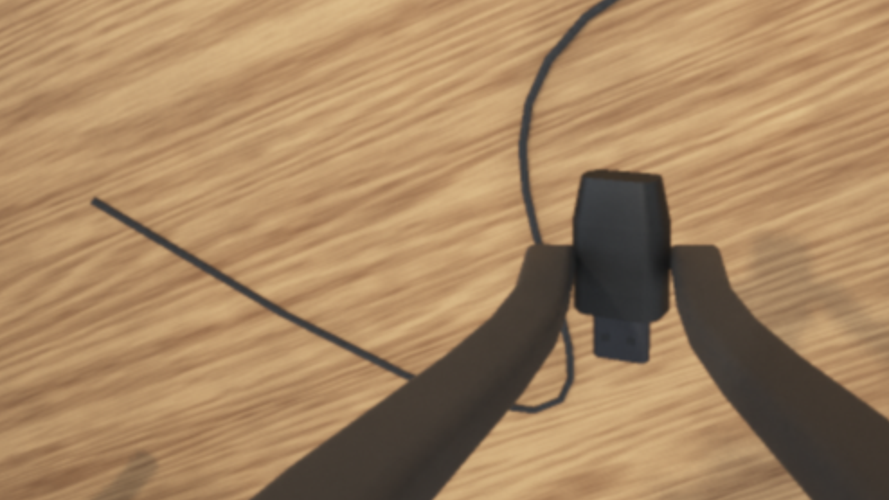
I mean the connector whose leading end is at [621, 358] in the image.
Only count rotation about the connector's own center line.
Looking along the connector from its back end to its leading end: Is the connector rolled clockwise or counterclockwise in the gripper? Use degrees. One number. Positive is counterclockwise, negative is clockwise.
-21

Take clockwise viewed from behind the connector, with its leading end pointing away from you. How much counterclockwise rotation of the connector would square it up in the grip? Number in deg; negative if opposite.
21

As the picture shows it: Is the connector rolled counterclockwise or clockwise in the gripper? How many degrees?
Clockwise, 21 degrees

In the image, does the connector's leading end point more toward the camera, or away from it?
Away
